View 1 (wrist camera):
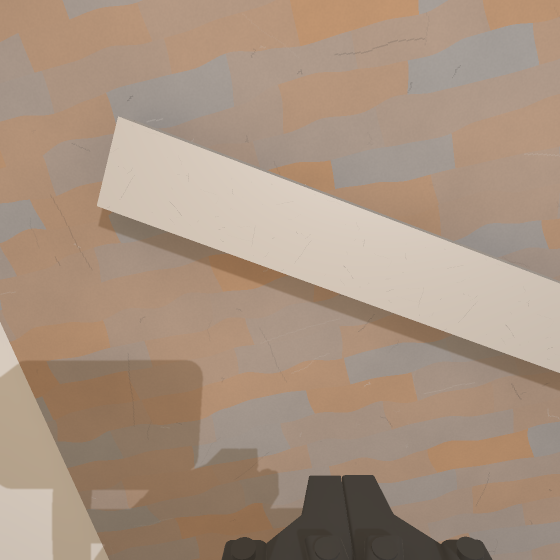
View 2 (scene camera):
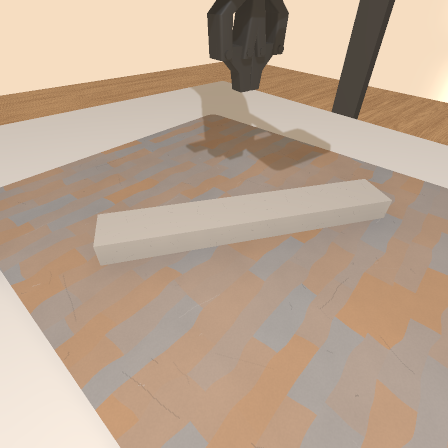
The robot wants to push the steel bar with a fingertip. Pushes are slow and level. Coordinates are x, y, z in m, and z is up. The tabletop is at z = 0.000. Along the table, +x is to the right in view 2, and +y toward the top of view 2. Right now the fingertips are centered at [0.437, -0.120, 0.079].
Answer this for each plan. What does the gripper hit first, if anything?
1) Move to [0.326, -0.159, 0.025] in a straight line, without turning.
Nothing
